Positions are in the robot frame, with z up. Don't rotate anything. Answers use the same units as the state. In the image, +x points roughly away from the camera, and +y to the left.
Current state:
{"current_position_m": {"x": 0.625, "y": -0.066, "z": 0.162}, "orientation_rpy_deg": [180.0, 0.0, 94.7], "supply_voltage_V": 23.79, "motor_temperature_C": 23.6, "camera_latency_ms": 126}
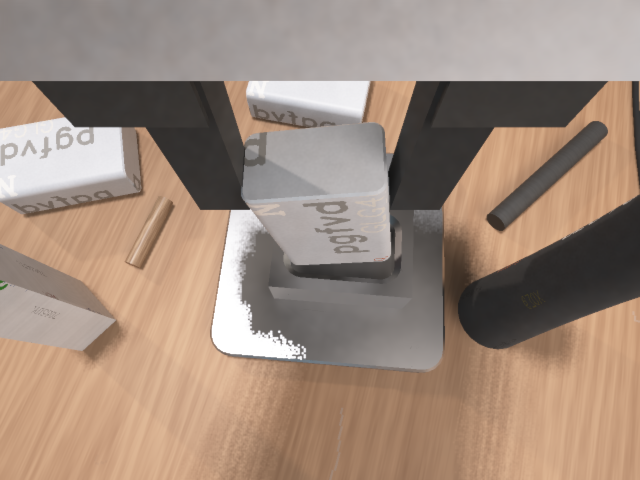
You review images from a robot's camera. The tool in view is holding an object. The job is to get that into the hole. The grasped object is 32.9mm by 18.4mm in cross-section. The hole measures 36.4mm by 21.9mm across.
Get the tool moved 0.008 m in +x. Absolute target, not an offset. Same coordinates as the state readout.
{"x": 0.633, "y": -0.066, "z": 0.162}
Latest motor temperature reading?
23.6 C
